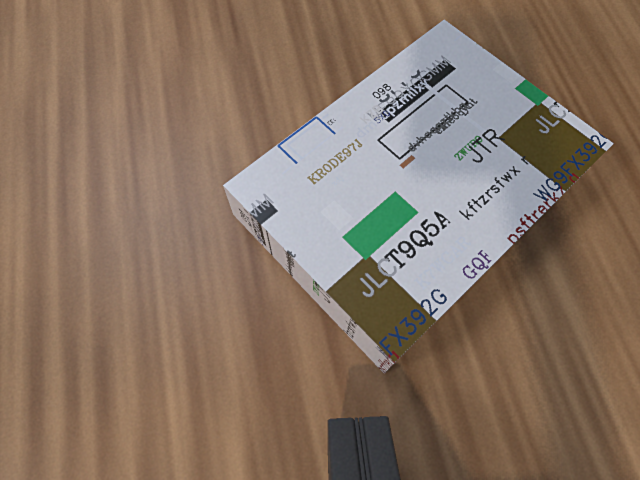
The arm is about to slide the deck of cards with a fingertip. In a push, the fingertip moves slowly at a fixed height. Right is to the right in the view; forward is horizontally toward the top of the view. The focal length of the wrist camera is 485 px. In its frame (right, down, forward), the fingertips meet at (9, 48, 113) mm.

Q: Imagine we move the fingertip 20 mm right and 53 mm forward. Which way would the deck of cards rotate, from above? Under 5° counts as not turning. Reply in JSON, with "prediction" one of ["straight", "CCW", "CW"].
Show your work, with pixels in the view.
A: The push goes from (357, 444) to (422, 236).
In the view, it goes mostly up.
The center of mass is at (416, 180). Projected to the push's height, it's at (419, 172).
The push's line passes right of the center of mass.
Pushing up, right of the center of mass, turns it counterclockwise.
Answer: {"prediction": "CCW"}
